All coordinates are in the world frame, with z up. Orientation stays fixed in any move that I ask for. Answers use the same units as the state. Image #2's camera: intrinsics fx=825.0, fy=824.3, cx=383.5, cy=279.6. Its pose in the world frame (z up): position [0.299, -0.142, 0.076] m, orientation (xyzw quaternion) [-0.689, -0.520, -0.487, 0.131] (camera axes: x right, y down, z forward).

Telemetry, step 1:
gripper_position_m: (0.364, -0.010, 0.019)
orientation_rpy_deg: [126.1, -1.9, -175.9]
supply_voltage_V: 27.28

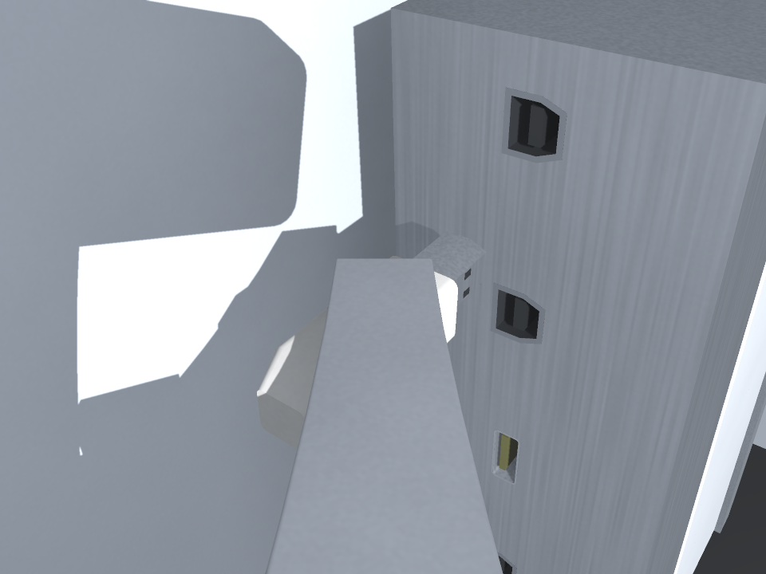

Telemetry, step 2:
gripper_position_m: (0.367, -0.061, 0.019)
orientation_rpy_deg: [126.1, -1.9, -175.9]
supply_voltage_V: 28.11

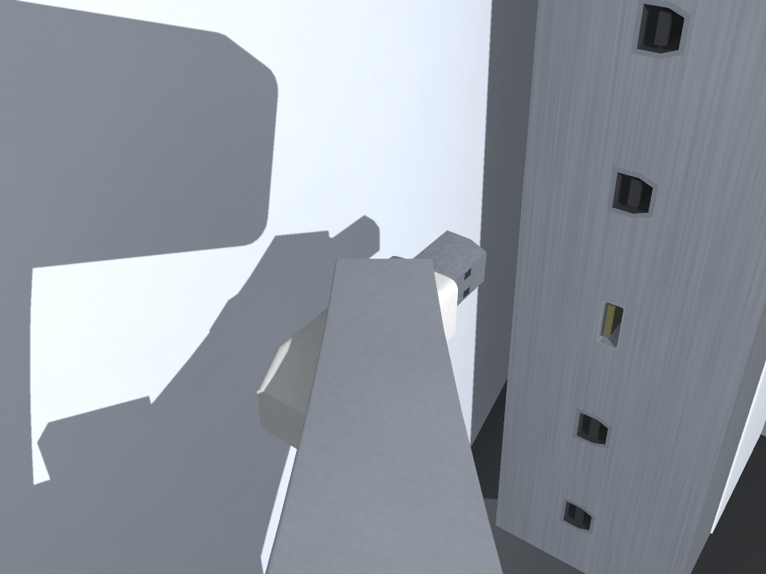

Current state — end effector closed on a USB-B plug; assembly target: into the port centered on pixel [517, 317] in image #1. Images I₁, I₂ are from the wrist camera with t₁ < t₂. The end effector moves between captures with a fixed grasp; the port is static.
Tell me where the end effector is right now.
(0.367, -0.061, 0.019)
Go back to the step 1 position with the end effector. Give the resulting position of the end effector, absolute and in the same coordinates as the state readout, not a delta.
(0.364, -0.010, 0.019)
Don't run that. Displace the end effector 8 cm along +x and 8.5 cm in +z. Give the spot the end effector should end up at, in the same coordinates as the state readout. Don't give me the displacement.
(0.447, -0.061, 0.104)
